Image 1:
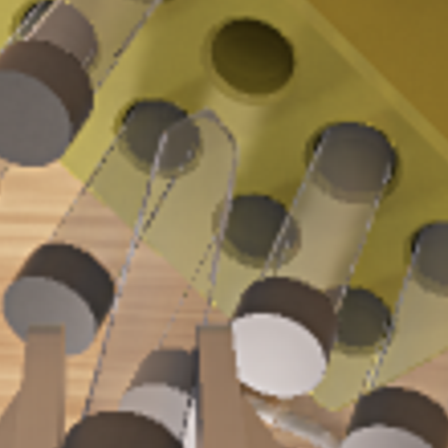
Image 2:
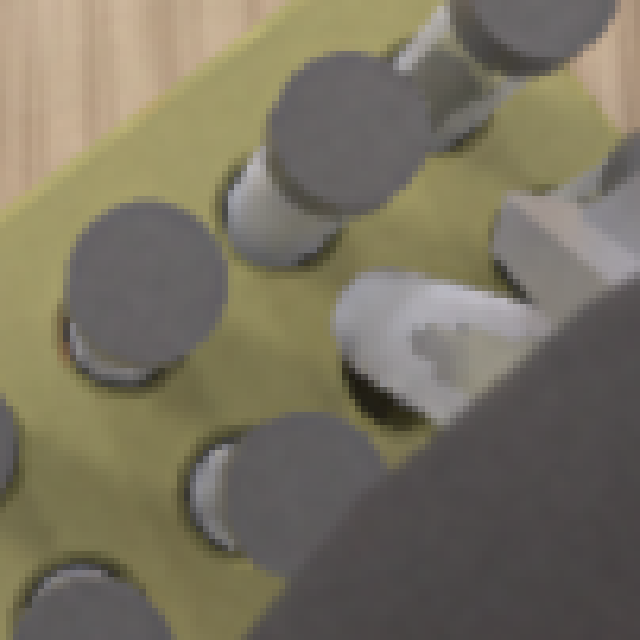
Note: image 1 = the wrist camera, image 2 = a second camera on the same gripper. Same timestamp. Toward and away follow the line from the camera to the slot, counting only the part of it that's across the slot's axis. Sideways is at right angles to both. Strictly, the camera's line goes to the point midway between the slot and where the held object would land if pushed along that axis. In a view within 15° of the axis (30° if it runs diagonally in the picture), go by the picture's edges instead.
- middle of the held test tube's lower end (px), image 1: x=207, y=117
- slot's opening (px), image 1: x=250, y=61
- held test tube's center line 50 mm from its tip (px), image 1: x=153, y=340
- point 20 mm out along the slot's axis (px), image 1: x=206, y=138
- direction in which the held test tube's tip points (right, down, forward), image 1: [0.16, -0.57, 0.80]
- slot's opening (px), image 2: x=402, y=370
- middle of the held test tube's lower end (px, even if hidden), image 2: x=367, y=314
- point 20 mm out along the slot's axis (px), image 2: x=447, y=355
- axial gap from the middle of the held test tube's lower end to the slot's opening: 6.8 mm
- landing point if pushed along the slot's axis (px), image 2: x=355, y=321
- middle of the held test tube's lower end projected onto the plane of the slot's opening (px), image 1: x=221, y=92

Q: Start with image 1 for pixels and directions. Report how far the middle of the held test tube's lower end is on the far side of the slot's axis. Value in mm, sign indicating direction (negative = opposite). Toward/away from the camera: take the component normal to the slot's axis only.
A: 6.8

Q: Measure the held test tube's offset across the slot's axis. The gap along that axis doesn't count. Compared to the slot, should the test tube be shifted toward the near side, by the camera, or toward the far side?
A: Toward the near side, 6.8 mm.

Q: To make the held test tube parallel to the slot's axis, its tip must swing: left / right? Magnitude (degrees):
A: right, 8°

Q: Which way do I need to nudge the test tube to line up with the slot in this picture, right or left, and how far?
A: Right, 1.3 mm

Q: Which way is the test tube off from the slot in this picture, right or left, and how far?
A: Left, 1.3 mm

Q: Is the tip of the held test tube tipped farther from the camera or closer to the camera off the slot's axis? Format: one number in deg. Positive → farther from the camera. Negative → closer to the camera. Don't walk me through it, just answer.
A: 7

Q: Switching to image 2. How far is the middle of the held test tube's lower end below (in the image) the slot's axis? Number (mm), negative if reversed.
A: -5.0

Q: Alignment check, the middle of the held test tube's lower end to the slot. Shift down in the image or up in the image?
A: down
